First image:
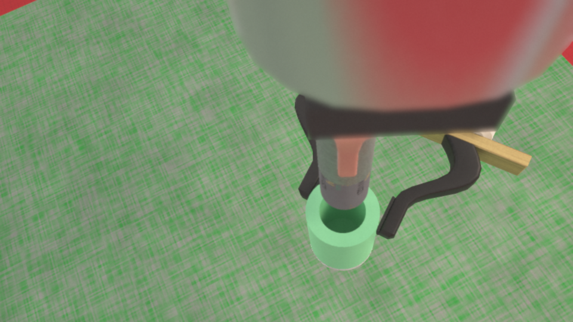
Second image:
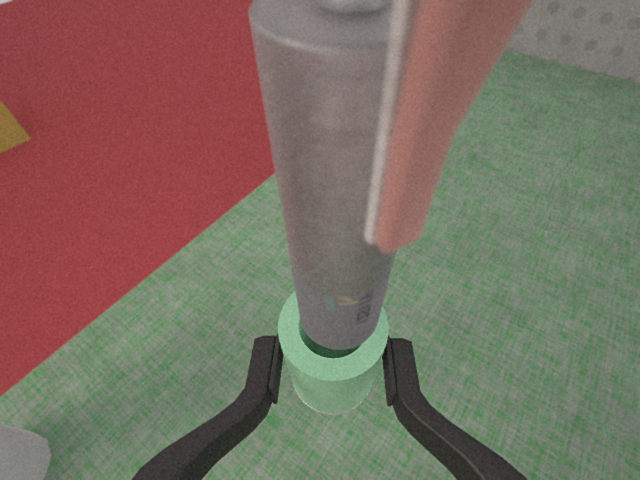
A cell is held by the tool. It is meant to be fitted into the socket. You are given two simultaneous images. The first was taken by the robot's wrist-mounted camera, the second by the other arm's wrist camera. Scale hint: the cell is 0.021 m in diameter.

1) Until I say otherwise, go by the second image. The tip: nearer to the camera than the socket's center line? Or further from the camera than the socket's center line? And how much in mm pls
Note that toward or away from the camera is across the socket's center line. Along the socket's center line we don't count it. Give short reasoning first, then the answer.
The second image: tip at (339,311), socket at (333,323)
The first image: tip at (344,187), socket at (342,210)
Let g be the gap along the axis, d the offset away from the second image's camera, and s the offset to the right in the second image
s ≈ 1.6 mm
In the second image it looks 3.2 mm out along the axis: 0.41 g + 0.91 d - 0.02 s = 3.2
In the first image it looks 10.2 mm out along the axis: 0.34 g - 0.85 d + 0.41 s = 10.2
Solving: g = 17.4 mm, d = -4.3 mm
Answer: nearer, 4.3 mm

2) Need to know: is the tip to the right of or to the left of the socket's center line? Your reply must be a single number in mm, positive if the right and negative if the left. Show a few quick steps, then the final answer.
Tip at (339,311), socket at (333,323)
Gap along the axis ≈ 17.4 mm
Pushed straight in, it lands at (337,337)
Its miss has a component of 5.2 px to the right
Scale that way ≈ 3.23 px/mm
Offset = 5.2 / 3.23 = 1.6 mm
Answer: 1.6

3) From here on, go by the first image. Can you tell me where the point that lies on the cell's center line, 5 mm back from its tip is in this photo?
(344,182)

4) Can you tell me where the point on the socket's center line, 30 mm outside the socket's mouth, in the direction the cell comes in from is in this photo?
(343,186)

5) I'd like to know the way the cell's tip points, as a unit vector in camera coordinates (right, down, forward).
[0.09, 0.43, 0.90]

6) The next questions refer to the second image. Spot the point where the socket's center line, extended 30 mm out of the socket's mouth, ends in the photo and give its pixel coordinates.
(333,272)

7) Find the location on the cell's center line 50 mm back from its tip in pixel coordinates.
(345,160)

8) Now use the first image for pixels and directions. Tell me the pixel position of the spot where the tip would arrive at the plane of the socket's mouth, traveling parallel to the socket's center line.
(343,201)

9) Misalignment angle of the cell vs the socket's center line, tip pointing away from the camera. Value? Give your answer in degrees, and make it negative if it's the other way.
0

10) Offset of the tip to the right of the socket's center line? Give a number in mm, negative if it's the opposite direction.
0.4
